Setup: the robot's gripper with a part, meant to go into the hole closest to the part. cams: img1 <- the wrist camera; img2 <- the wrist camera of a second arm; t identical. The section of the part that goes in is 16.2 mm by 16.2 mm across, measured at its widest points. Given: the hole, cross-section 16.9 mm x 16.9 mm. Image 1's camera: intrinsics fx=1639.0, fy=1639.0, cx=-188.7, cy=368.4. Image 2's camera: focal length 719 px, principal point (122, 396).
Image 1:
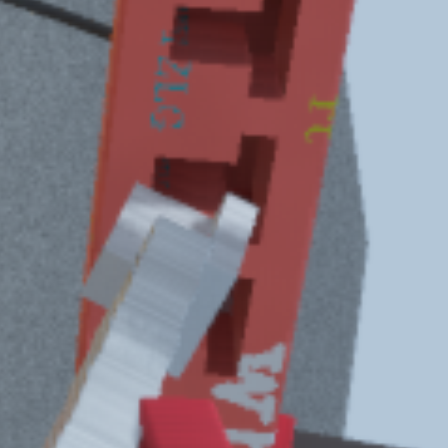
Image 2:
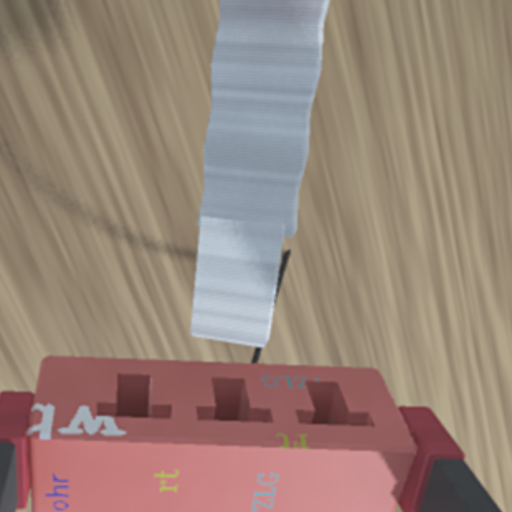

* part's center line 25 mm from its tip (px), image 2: (248, 216)
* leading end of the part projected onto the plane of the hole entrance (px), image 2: (226, 386)
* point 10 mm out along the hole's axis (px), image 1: (212, 211)
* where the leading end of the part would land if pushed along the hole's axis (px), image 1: (176, 188)
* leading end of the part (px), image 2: (234, 329)
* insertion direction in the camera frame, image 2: [-0.04, 0.81, 0.59]
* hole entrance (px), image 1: (210, 186)
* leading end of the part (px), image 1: (178, 228)
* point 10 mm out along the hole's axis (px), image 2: (237, 362)

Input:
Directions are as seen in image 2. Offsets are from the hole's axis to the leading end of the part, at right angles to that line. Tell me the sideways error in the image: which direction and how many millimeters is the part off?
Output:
Left, 1.7 mm

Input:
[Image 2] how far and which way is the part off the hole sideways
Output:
1.7 mm left

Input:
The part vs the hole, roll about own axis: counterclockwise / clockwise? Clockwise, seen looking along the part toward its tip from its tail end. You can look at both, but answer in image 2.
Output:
clockwise

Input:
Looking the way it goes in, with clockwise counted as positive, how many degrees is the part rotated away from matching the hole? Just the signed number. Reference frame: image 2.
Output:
+19
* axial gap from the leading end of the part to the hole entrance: 15.6 mm

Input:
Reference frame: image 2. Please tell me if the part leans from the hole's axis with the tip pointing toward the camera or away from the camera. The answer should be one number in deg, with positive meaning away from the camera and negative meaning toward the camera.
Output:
-9

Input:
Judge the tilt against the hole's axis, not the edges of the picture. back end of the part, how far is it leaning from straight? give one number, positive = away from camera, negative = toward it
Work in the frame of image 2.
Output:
+9°
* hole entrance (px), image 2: (231, 398)
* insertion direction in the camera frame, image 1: [0.18, -0.45, 0.87]

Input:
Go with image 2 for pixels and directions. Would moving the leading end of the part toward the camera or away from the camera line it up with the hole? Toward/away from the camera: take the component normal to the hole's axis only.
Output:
toward

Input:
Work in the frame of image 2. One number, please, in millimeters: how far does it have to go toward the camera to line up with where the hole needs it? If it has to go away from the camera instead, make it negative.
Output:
+4.5 mm
